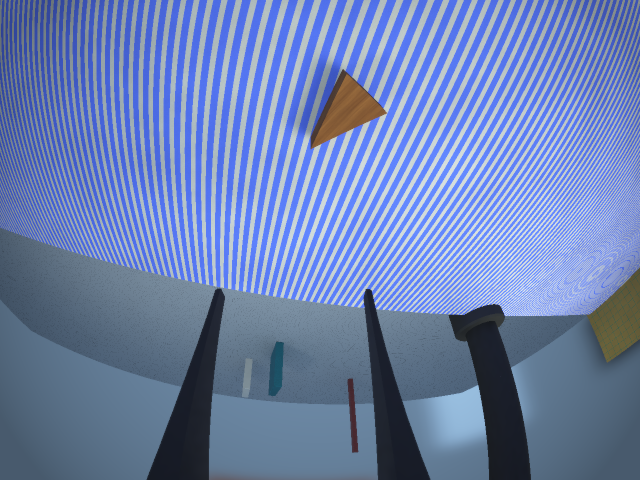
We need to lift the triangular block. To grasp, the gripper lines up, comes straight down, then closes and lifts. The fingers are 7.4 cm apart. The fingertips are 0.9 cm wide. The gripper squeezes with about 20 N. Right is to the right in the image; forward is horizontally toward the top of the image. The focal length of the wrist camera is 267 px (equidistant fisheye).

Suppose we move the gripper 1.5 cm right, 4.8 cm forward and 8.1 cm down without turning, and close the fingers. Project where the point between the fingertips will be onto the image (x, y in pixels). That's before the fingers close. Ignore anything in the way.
(318, 137)

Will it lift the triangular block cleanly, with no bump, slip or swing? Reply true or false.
true

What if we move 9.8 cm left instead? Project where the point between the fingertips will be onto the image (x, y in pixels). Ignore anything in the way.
(133, 288)

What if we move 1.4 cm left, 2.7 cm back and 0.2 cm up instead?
(273, 322)
